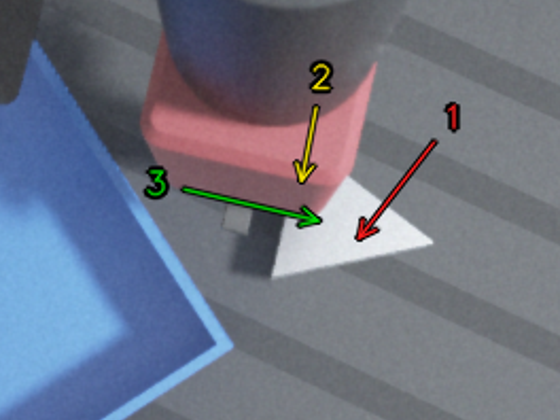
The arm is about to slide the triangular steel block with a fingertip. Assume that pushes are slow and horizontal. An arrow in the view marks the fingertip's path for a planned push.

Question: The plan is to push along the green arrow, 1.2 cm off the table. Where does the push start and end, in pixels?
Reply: From [183, 189] to [318, 220]

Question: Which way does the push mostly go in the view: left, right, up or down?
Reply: right

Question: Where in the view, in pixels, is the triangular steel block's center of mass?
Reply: [333, 223]

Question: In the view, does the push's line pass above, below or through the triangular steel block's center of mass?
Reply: Through it

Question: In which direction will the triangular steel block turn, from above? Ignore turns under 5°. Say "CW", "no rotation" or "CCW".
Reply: no rotation
